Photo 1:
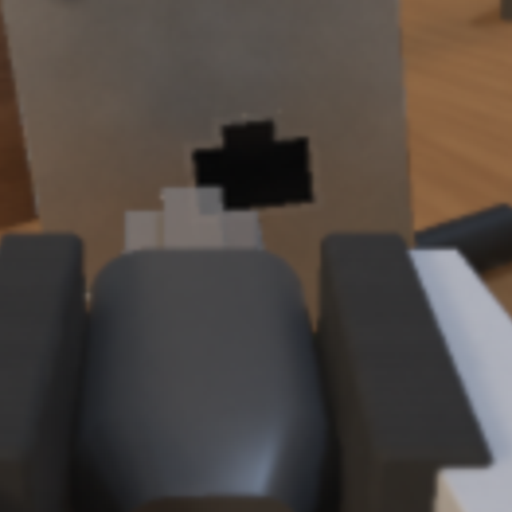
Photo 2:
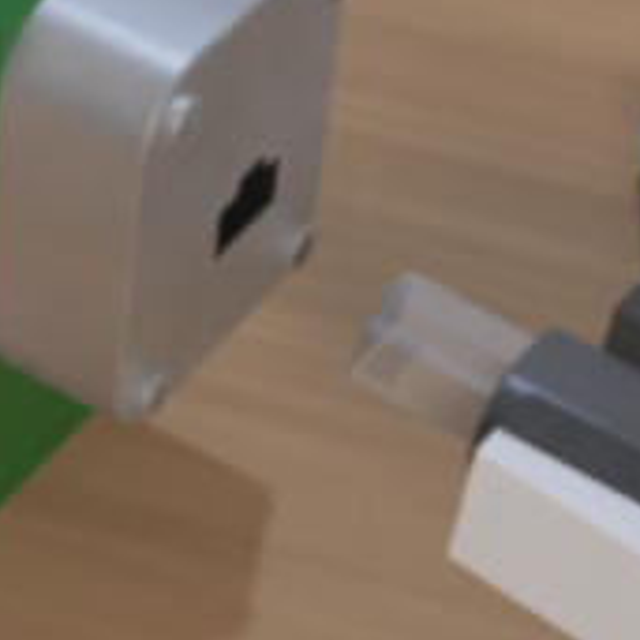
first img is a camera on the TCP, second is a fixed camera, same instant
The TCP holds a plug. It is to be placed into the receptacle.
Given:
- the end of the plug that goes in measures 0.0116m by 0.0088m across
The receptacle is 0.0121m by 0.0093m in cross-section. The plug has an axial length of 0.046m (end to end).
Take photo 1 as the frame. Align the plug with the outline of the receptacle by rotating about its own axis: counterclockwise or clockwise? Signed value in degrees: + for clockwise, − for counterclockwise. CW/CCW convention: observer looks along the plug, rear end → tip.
-6.9
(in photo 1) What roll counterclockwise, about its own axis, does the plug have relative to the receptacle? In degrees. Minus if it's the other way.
-6.9
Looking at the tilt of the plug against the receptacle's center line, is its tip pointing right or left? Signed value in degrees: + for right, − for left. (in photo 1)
-1.8
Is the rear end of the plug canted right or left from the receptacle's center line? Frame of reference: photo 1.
Right
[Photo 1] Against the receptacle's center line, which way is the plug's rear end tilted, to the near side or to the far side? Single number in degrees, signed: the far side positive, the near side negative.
4.8
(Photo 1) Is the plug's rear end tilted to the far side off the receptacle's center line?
Yes
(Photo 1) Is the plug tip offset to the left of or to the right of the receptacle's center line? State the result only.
Left
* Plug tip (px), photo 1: (191, 244)
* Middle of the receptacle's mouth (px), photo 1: (253, 176)
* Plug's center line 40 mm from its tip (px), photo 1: (207, 490)
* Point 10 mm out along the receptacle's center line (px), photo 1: (256, 203)
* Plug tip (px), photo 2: (380, 323)
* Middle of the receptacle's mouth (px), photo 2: (246, 206)
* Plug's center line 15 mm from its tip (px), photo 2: (510, 395)
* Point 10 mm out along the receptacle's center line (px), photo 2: (329, 247)
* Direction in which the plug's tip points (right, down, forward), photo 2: [-0.83, -0.44, 0.35]
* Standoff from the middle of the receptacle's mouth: 19.9 mm
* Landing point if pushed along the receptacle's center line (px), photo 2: (214, 240)
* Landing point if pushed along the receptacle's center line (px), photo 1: (193, 184)
